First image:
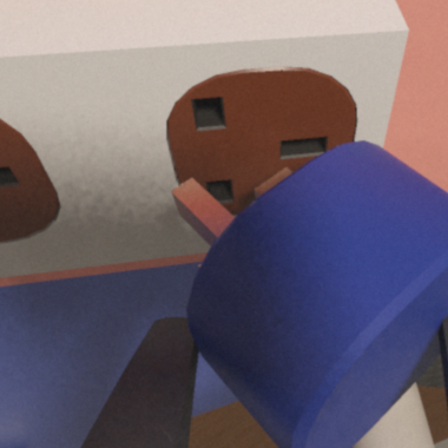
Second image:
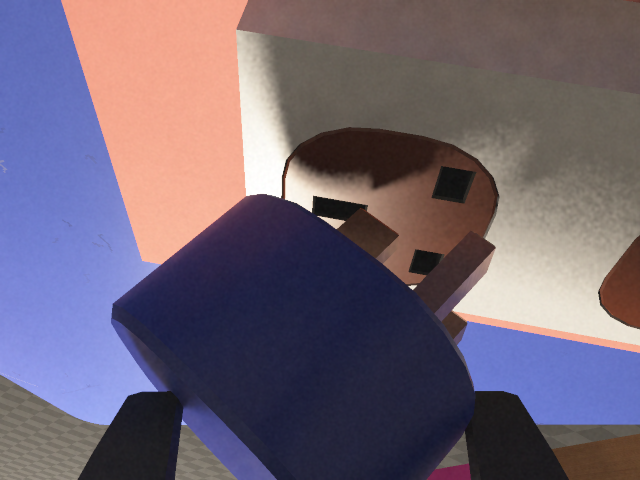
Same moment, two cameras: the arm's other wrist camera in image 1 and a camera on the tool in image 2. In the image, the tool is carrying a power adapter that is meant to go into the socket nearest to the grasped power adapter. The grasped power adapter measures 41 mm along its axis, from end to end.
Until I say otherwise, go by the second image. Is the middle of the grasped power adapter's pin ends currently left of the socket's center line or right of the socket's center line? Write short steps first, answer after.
Leading end at (417, 253), socket at (382, 217)
Gap along the axis ≈ 9.0 mm
Pushed straight in, it lands at (422, 209)
Its miss has a component of 38.3 px right
Scale that way ≈ 6.05 px/mm
Offset = 38.3 / 6.05 = 6.3 mm
Answer: right
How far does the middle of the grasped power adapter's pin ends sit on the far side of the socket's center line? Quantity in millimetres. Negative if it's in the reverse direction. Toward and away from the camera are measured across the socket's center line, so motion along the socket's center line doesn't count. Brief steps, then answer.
The second image: leading end at (417, 253), socket at (382, 217)
The first image: leading end at (239, 204), socket at (265, 151)
Let g be the gap along the axis, d the offset away from the second image's camera, and s the offset to the right in the second image
s ≈ 6.3 mm
In the second image it looks 4.7 mm out along the axis: 0.78 g + 0.62 d - 0.02 s = 4.7
In the first image it looks 9.0 mm out along the axis: 0.74 g - 0.67 d - 0.01 s = 9.0
Solving: g = 9.0 mm, d = -3.6 mm
Answer: -3.6
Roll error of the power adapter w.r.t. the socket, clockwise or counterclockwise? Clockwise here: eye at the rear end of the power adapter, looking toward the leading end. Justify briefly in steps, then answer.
Across its leading end, its midline runs from (361, 213) to (478, 297)
Matched to the socket, that would run from (362, 210) to (477, 299)
So it's rolled about 4° counterclockwise
Answer: counterclockwise
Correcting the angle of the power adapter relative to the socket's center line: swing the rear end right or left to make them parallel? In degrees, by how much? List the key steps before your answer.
Leading end at (417, 253)
30 mm back along its center line: (281, 389)
If it were straight, that would be at (396, 441)
The difference has a component of 122.9 px left
At about 7.5 px/mm, that's 122.9 / 7.5 = 16.4 mm
Its rear end leans asin(16.4 / 30) = 33° that way, so its leading end points right
Answer: right, 33°
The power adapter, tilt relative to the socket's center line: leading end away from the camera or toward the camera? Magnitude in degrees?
toward, 2°
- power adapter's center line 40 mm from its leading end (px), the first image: (402, 353)
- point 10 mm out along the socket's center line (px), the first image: (271, 192)
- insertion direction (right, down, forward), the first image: [-0.18, -0.78, 0.60]
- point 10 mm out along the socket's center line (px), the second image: (375, 266)
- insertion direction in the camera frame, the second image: [0.18, -0.80, 0.57]
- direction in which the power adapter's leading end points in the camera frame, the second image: [0.69, -0.62, 0.38]
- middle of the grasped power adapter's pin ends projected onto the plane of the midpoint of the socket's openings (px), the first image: (234, 168)
